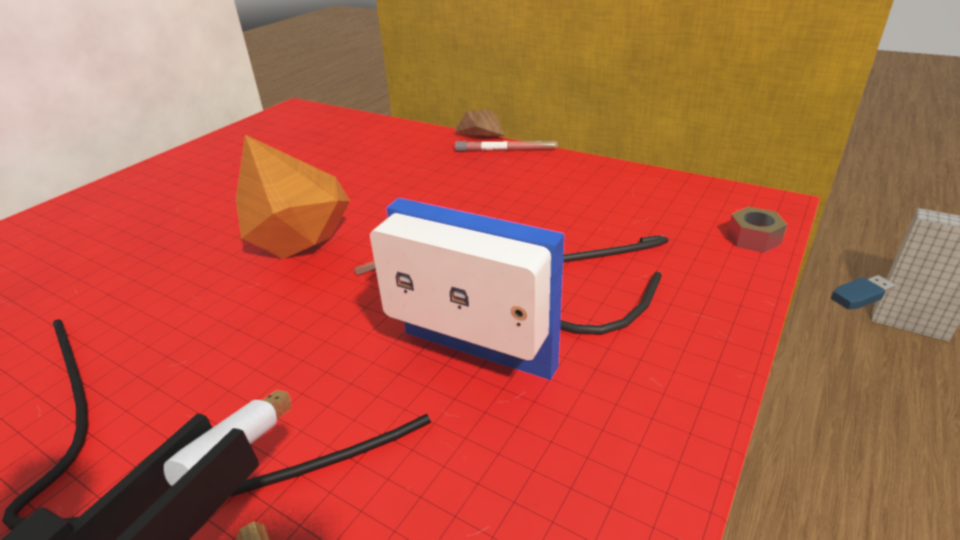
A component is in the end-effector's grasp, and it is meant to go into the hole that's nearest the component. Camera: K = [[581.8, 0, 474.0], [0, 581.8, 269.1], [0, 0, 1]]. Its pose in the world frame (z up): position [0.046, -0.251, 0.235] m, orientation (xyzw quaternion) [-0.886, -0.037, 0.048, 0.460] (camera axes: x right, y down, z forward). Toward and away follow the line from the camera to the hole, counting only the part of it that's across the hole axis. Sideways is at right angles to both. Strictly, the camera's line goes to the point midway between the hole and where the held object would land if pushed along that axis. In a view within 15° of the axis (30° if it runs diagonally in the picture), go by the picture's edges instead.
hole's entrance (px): (404, 280)
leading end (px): (283, 398)
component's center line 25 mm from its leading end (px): (240, 430)
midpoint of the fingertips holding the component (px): (230, 437)
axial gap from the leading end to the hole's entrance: 90.3 mm
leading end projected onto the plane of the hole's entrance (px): (404, 279)
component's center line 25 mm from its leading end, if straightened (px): (237, 444)
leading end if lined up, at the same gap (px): (283, 400)
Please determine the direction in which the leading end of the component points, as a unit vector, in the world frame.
[0.22, 0.92, -0.32]
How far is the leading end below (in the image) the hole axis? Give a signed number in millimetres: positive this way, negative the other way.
-0.5
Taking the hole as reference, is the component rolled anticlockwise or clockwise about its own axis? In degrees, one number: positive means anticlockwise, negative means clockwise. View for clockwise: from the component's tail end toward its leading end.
5
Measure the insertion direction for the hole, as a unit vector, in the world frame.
[0.36, 0.93, 0.00]
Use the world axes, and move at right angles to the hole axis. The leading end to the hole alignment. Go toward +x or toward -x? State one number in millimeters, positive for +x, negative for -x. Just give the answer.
0.0
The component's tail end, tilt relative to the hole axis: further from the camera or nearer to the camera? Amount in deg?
19° nearer
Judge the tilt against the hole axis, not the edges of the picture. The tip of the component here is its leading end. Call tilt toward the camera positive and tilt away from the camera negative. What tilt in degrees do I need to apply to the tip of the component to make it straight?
+19°
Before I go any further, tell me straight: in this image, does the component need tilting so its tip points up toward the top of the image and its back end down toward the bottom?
Yes
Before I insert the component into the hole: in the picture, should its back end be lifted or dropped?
Dropped
